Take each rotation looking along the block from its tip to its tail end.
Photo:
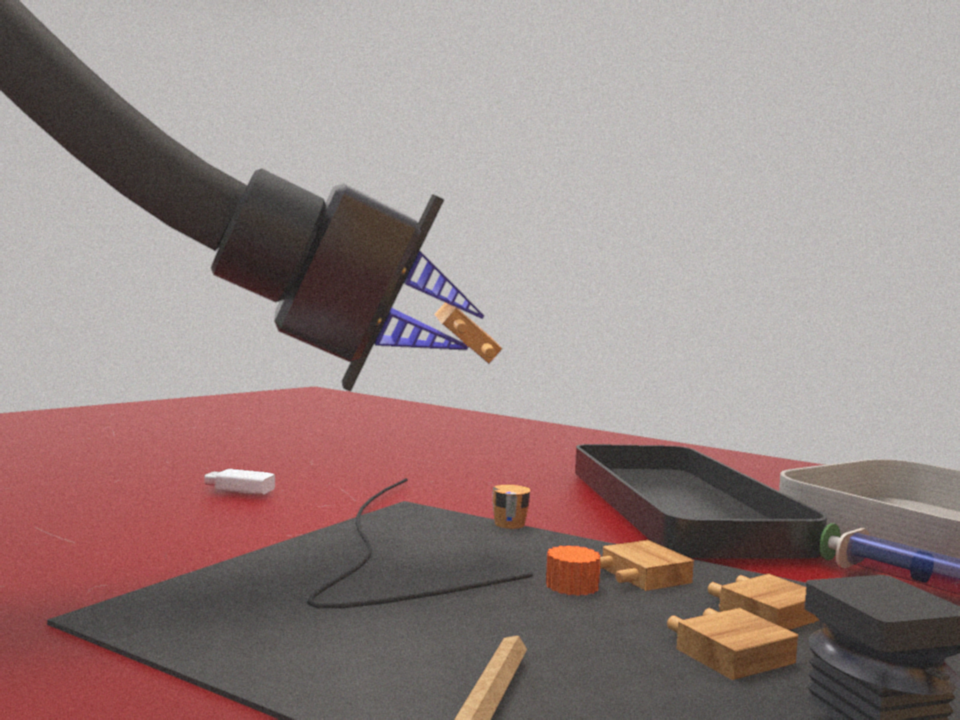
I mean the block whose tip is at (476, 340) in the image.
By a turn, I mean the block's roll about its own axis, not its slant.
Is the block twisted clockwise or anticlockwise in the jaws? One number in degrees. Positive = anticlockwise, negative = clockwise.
-15

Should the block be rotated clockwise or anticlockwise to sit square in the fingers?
Anticlockwise
